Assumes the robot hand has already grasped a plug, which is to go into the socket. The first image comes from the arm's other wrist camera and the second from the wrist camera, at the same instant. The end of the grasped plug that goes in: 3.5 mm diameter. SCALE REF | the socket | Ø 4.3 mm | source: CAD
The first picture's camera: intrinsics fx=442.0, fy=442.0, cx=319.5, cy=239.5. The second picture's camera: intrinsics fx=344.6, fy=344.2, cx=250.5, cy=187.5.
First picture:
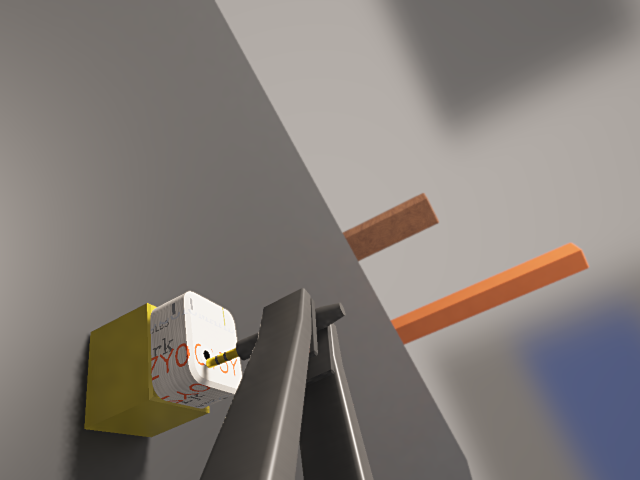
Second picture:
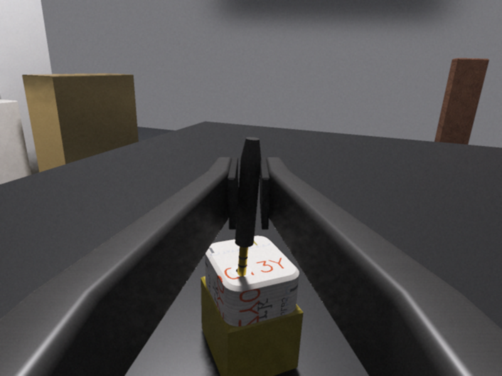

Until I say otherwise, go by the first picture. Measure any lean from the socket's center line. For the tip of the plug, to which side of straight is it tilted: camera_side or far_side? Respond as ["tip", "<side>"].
["tip", "camera_side"]
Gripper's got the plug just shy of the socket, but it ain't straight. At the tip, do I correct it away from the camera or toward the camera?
Away
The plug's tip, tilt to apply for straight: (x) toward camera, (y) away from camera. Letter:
y
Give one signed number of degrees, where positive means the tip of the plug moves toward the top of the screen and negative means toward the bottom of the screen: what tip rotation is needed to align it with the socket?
-2
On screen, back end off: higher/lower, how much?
Lower, 2°
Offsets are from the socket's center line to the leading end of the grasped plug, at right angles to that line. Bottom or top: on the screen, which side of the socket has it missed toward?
bottom
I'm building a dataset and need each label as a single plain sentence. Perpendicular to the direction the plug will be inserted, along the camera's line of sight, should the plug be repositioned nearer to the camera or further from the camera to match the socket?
It should be repositioned further from the camera.
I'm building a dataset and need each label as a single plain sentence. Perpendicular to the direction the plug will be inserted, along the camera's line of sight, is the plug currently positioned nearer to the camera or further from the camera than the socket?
It is positioned nearer to the camera.
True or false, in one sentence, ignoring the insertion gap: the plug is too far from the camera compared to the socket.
False, it is not too far from the camera.
